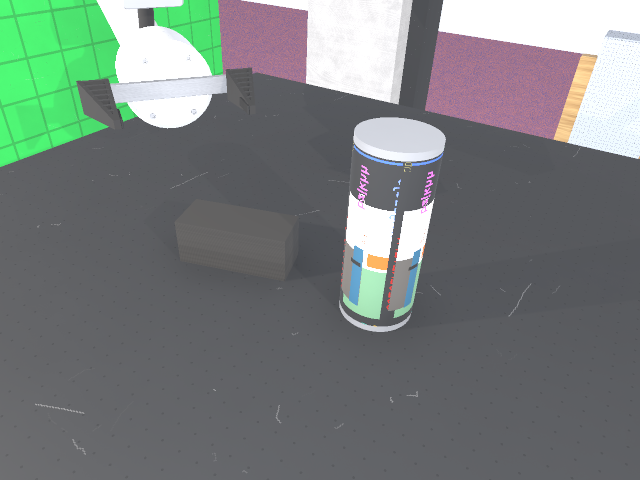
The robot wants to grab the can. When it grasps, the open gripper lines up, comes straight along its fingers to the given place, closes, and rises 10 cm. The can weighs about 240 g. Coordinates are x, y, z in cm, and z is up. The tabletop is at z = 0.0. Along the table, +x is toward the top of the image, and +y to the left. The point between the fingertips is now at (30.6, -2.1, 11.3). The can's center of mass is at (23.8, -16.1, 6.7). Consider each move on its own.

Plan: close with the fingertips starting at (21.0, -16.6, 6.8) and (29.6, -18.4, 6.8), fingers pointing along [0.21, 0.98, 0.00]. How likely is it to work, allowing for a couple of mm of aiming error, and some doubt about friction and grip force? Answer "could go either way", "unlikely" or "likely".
unlikely

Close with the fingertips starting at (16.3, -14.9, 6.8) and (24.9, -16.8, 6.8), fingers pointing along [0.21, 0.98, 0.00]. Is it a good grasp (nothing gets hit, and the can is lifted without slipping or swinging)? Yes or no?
No

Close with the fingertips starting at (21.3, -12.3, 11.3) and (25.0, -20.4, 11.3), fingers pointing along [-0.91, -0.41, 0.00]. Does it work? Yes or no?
Yes

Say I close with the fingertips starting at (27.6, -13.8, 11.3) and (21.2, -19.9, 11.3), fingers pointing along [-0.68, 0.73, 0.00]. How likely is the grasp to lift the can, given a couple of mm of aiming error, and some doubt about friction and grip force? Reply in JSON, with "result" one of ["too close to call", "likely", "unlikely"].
{"result": "too close to call"}

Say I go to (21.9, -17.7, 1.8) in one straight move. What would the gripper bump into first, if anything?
The plastic block

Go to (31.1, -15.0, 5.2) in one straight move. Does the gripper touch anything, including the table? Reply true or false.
false

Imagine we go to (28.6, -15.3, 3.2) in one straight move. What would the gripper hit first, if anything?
The plastic block

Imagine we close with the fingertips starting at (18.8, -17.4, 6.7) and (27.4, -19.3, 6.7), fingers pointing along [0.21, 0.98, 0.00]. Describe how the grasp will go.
A finger catches its edge, and pushes it aside.

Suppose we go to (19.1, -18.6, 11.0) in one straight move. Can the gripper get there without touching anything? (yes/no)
no
